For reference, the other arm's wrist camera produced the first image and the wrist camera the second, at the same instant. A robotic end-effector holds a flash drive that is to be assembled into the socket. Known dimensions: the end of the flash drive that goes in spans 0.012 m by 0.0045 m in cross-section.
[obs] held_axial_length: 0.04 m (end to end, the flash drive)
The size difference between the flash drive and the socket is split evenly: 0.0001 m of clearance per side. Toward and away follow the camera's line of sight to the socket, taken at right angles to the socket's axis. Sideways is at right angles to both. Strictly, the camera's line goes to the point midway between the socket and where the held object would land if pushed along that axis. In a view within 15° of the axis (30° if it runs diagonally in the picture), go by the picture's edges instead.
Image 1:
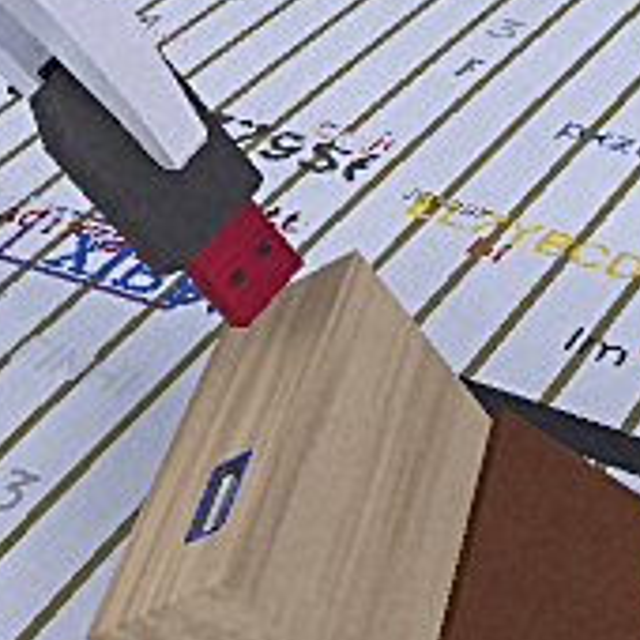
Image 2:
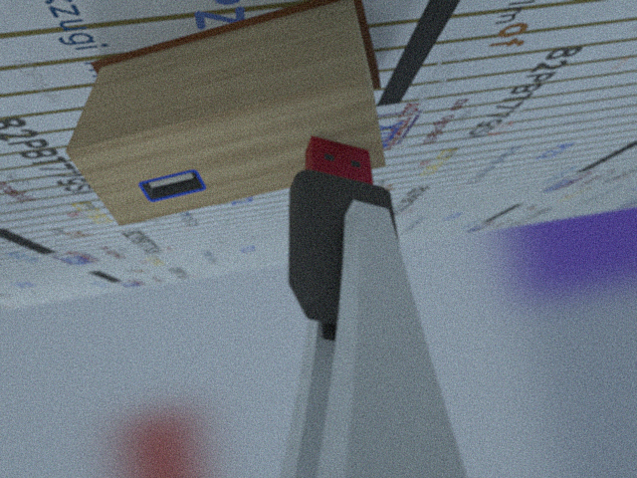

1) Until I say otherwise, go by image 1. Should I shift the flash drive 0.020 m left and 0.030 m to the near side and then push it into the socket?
Not yet. Roll the flash drive 34 degrees counterclockwise, as seen from its tail end. Then make that move, and slide it straight in.
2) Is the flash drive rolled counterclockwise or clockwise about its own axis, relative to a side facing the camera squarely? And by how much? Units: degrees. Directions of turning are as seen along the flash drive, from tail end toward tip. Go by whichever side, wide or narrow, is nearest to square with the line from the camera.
counterclockwise, 22 degrees
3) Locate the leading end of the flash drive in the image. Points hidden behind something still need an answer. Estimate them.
(268, 295)
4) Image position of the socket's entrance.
(218, 496)
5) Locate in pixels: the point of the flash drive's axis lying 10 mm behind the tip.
(220, 238)
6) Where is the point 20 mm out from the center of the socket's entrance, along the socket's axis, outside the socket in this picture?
(104, 372)
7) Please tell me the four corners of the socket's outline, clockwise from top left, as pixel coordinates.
(217, 468), (248, 454), (219, 526), (188, 539)
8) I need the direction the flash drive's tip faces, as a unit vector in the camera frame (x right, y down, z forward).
[0.55, 0.61, 0.57]
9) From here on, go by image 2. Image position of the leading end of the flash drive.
(337, 150)
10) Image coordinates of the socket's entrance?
(172, 186)
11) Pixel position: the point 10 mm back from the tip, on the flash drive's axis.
(339, 184)
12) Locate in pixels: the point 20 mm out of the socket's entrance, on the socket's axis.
(157, 255)
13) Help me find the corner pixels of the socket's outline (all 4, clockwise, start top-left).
(141, 184), (194, 171), (203, 187), (151, 199)
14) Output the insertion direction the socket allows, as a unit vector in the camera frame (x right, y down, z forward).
[-0.03, -0.73, 0.68]
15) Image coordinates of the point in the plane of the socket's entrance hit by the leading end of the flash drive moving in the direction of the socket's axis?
(336, 140)
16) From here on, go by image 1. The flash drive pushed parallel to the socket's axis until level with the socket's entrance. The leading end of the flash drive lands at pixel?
(284, 314)
